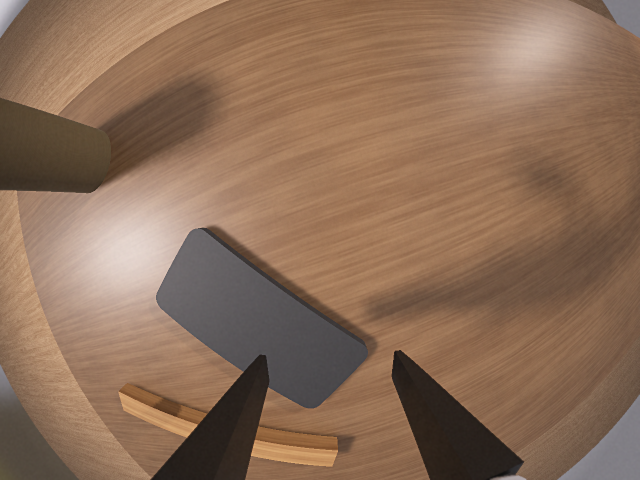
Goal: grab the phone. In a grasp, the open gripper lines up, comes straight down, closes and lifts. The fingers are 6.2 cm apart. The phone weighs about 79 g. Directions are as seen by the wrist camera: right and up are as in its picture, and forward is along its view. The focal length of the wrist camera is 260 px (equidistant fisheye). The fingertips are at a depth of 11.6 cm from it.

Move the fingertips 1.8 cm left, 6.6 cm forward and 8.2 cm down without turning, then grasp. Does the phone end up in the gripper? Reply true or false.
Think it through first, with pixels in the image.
Open fingertips: [267, 413] and [341, 413]
Their height above the table: 0.3 cm
Way in: clear.
Between the pads: nothing. They close 0.4 cm to the side of it.
Answer: false
